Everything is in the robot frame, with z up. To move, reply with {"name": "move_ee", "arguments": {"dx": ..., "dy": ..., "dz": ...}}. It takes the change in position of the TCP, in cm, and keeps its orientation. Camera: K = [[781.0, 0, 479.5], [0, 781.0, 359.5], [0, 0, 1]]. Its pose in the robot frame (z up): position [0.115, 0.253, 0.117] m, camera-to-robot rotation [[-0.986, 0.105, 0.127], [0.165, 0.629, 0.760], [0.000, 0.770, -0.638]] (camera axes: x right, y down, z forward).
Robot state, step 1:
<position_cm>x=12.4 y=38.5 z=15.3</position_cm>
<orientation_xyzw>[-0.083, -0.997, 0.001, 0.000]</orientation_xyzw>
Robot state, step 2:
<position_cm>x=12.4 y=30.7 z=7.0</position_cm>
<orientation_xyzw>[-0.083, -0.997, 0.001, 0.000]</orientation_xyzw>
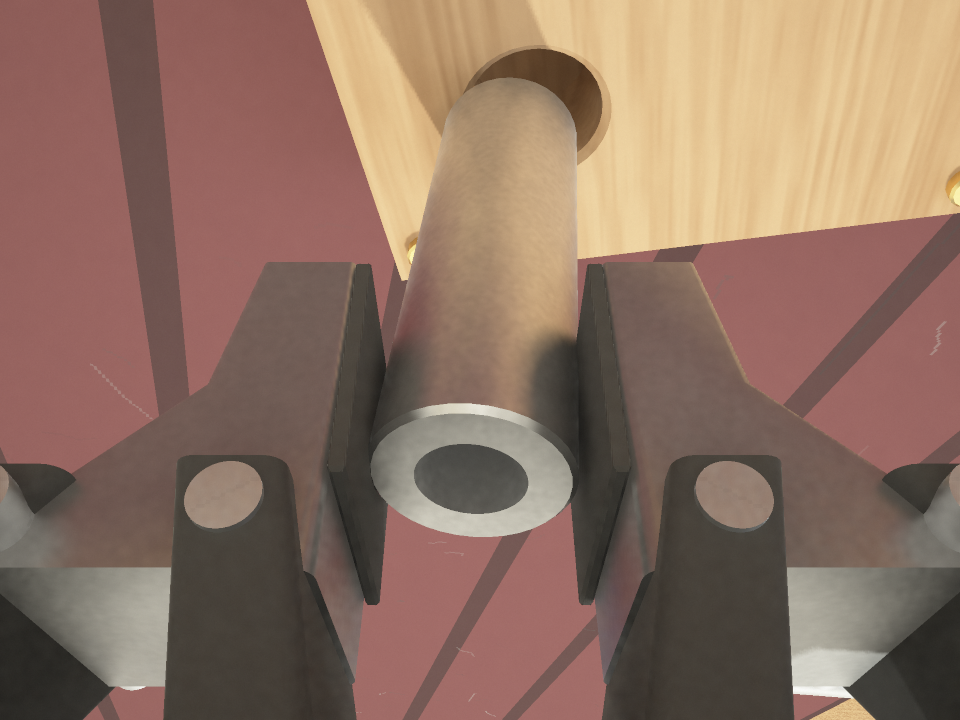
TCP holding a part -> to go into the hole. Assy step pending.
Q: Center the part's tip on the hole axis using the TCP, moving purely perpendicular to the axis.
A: {"name": "move_ee", "arguments": {"dx": -0.4, "dy": -0.2, "dz": 0.0}}
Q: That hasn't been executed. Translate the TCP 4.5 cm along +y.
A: {"name": "move_ee", "arguments": {"dx": 0.0, "dy": 4.5, "dz": 0.0}}
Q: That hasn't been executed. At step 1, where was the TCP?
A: x=12.4 y=38.5 z=15.3
